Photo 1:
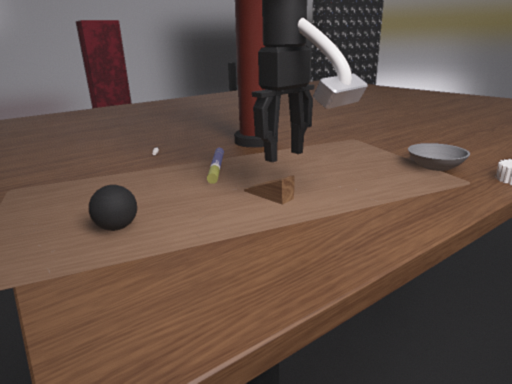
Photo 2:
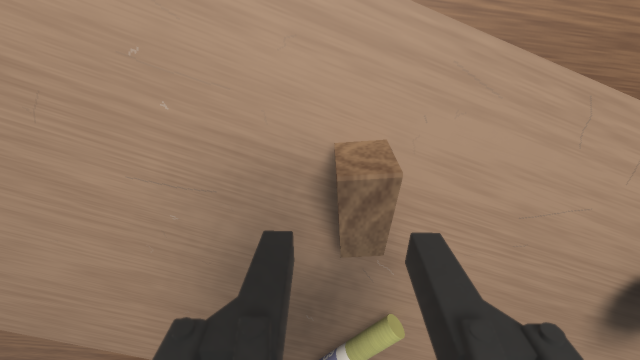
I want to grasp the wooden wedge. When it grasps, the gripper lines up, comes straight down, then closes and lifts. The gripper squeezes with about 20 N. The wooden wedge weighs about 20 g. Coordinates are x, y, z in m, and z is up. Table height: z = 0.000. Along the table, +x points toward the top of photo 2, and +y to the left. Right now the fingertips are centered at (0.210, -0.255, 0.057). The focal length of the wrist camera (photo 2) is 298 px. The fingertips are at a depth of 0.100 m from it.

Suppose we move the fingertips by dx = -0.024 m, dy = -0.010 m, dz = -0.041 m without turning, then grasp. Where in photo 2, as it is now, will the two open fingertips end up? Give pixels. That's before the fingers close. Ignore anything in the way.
(322, 227) and (400, 228)

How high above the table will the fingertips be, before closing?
0.016 m

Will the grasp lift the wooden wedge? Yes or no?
Yes

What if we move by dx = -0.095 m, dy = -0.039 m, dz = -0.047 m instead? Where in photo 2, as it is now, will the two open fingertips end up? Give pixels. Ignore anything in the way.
(369, 311) and (430, 311)

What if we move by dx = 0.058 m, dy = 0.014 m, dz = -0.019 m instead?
(244, 54) and (372, 55)

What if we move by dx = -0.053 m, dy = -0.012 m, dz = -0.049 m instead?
(326, 260) and (393, 261)

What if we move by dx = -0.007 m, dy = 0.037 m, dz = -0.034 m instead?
(218, 206) and (304, 207)
